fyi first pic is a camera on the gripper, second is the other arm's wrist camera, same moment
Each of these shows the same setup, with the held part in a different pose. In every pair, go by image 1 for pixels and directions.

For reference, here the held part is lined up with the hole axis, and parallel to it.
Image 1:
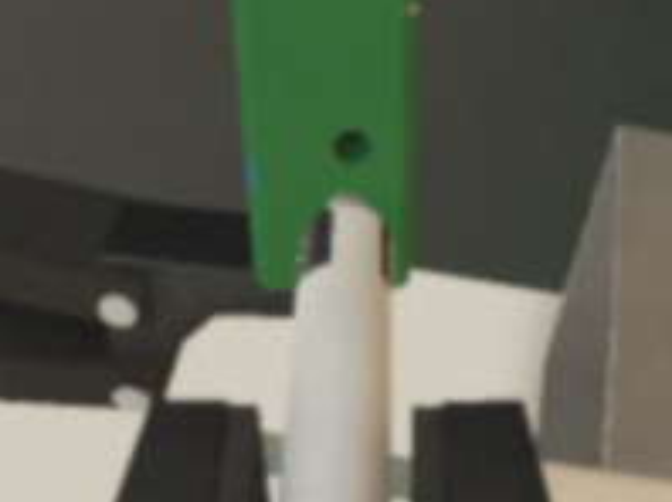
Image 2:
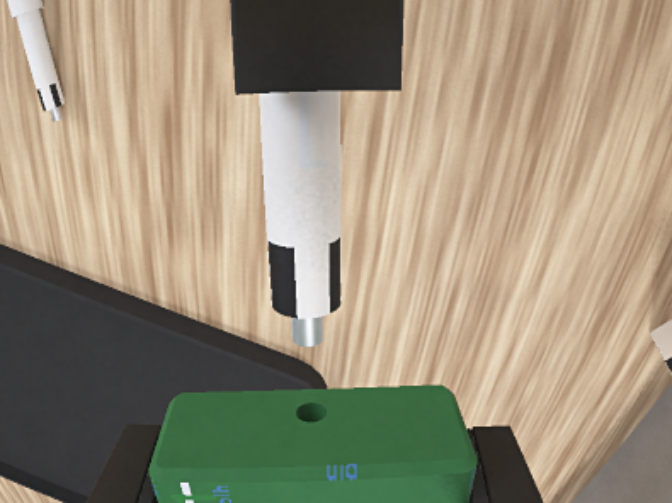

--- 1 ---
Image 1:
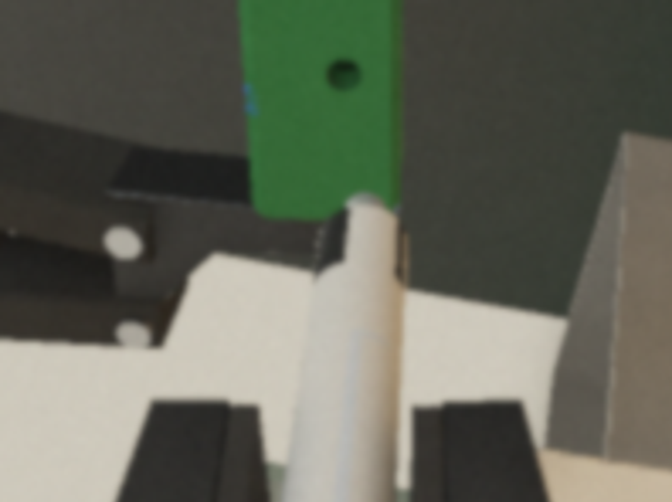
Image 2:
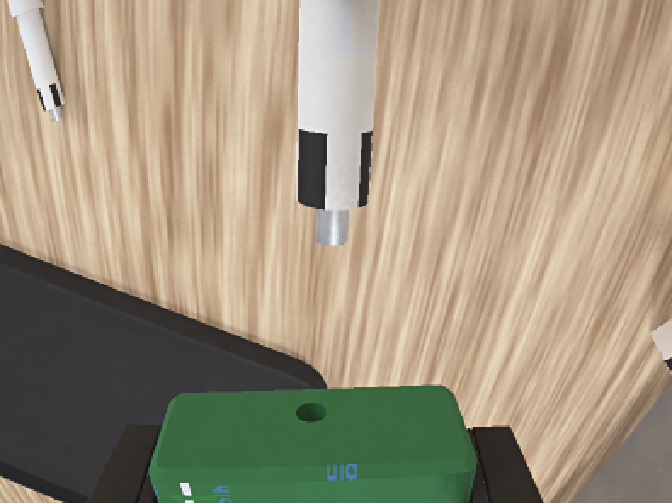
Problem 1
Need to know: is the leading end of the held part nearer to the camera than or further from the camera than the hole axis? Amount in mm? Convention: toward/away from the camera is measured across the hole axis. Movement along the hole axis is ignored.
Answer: 3 mm further

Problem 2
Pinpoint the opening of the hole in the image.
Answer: (343, 75)

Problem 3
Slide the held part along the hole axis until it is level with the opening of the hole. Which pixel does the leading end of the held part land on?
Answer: (374, 100)

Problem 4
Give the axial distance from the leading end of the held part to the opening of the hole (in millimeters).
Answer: 21
